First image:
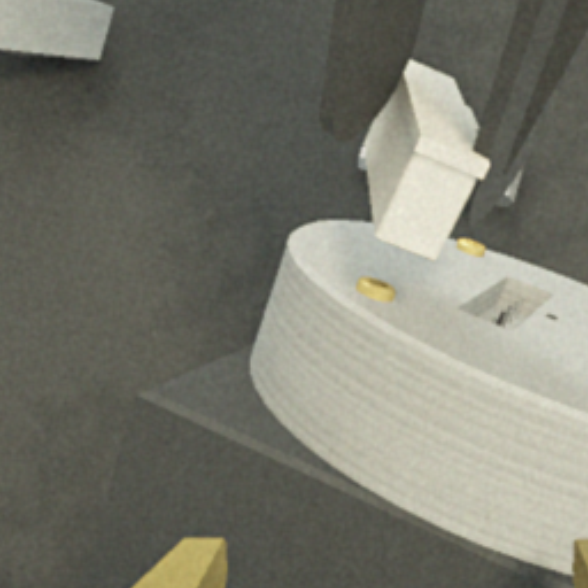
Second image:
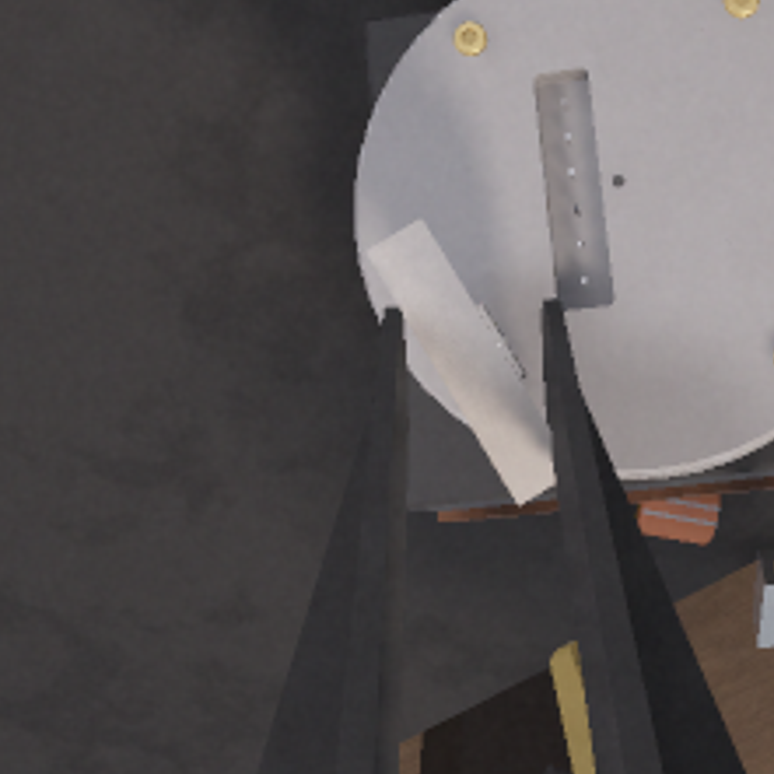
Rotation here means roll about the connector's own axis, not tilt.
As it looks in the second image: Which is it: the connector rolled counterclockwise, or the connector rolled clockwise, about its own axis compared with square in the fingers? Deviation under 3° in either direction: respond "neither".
Counterclockwise
